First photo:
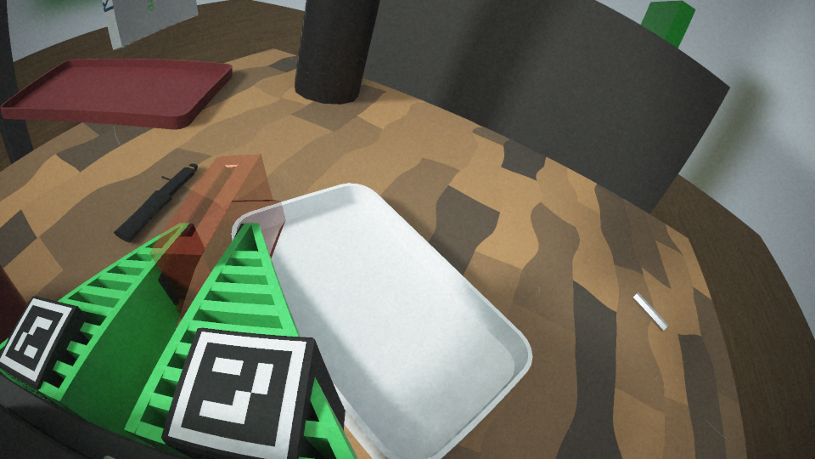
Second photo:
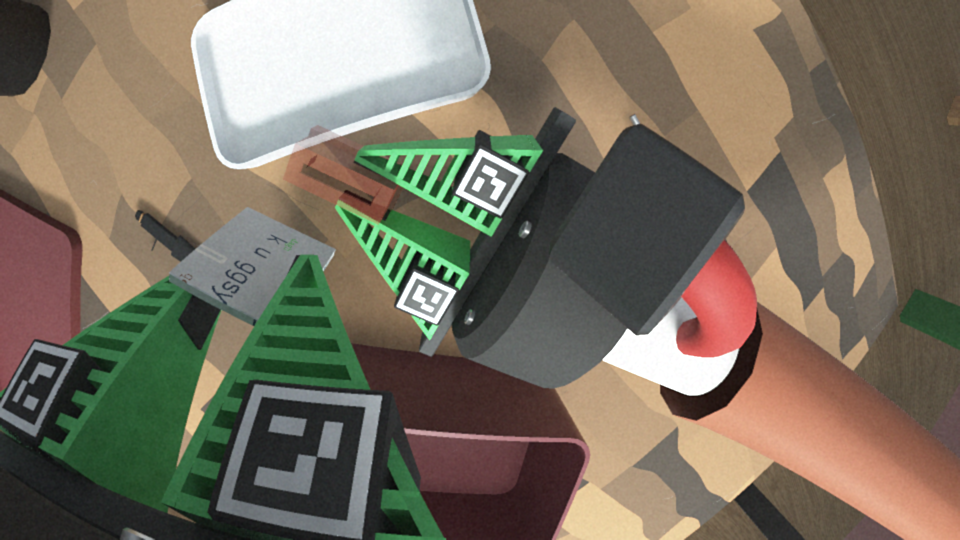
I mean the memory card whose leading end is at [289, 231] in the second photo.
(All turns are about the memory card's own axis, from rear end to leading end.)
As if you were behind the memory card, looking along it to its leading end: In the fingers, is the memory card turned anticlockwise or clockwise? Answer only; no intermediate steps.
clockwise
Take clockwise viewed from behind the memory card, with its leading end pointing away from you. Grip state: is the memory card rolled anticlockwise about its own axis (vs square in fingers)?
no
